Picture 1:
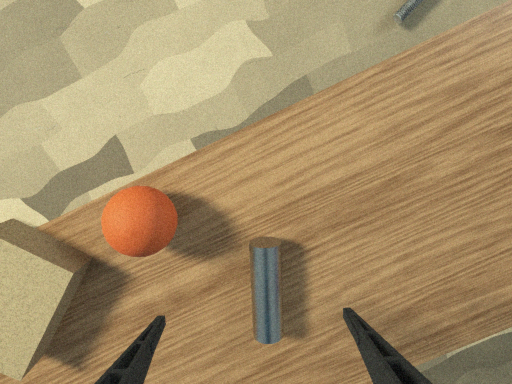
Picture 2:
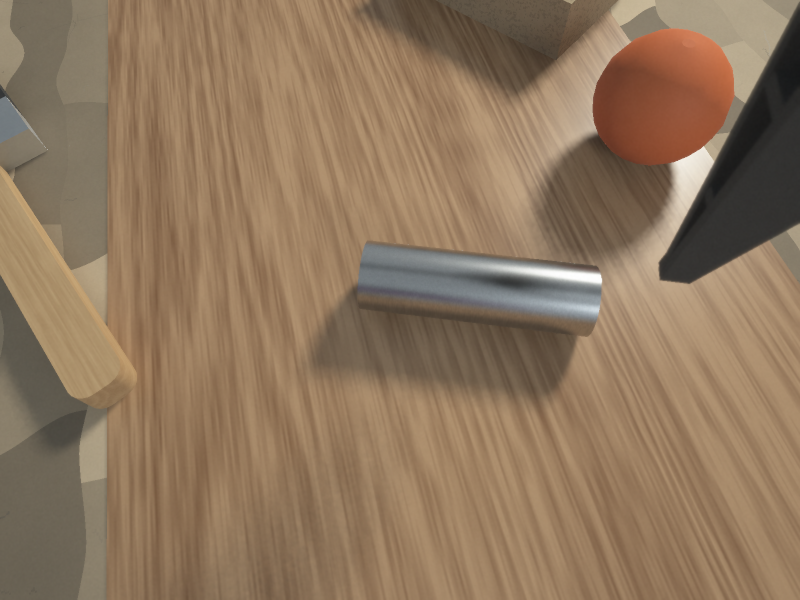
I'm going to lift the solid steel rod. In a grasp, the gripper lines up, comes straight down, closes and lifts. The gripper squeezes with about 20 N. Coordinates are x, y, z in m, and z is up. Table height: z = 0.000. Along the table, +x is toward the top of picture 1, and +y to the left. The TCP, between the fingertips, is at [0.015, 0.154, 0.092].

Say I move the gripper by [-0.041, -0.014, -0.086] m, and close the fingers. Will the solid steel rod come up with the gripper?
Yes.

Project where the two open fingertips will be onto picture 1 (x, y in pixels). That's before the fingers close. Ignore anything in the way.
[214, 300] and [325, 295]
